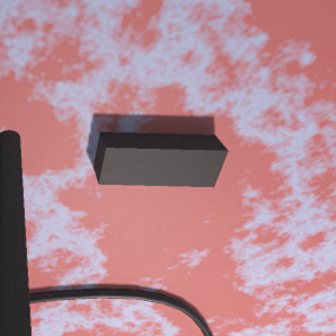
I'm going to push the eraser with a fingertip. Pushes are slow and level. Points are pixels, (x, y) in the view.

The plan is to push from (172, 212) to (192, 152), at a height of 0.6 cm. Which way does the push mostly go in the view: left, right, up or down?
up

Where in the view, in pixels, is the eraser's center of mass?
(156, 159)

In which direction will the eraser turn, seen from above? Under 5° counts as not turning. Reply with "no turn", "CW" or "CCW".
CCW
